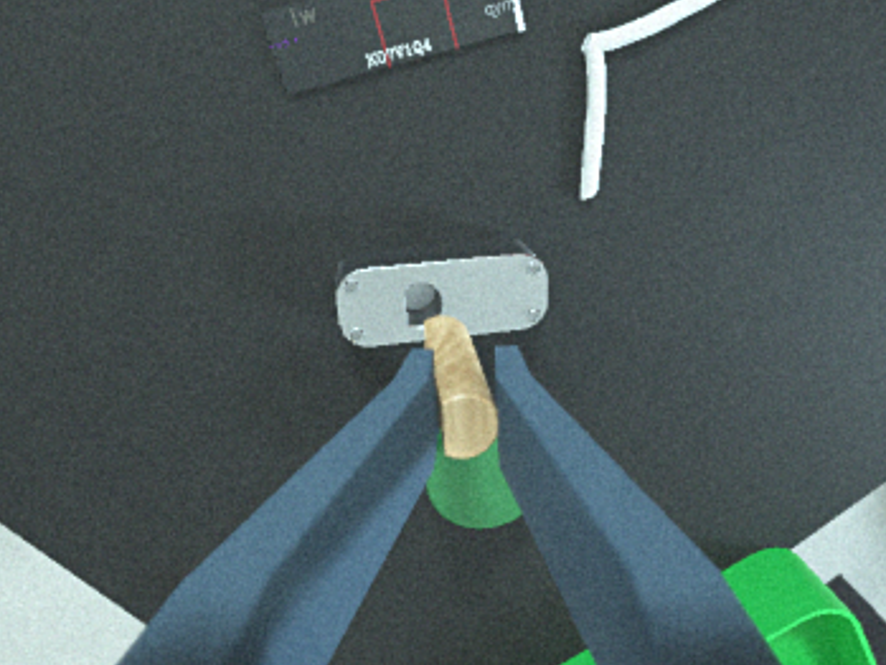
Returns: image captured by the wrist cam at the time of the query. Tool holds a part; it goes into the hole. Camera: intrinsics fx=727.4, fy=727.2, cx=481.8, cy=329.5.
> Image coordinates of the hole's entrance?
(420, 305)
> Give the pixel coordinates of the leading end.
(441, 341)
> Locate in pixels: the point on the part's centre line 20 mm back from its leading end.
(450, 375)
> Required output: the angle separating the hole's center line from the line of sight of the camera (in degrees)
20.8
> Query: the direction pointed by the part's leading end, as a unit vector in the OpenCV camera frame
[-0.15, -0.37, 0.92]
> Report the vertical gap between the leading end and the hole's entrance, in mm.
63.6
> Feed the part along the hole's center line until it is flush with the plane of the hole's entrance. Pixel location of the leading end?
(413, 268)
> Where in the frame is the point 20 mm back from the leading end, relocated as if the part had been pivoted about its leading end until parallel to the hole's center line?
(454, 375)
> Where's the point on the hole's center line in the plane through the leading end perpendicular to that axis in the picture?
(449, 387)
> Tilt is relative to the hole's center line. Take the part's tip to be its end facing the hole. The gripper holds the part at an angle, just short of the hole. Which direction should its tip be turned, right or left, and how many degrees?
Left, 2.4 degrees
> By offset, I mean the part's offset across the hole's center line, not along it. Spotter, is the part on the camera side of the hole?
Yes
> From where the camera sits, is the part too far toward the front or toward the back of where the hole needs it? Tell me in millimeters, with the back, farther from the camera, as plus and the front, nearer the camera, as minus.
-13.1 mm
